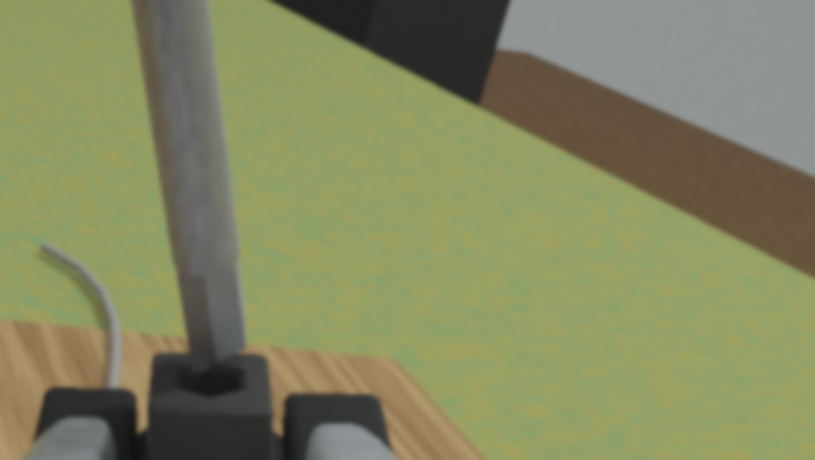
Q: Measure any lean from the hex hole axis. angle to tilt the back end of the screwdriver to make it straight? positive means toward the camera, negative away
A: -18°
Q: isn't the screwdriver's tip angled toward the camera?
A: no
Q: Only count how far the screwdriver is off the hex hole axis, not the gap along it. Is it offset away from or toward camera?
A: Away
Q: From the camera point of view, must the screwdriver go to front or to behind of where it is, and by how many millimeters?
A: To front, 2.8 mm
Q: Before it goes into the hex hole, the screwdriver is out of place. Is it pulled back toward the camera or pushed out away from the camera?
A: Pushed out
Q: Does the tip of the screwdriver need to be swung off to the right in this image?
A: No.
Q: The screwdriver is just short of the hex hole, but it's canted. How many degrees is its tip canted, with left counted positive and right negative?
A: -6°
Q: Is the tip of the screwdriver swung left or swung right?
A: It's swung right.
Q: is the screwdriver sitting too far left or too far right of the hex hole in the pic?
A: too far right
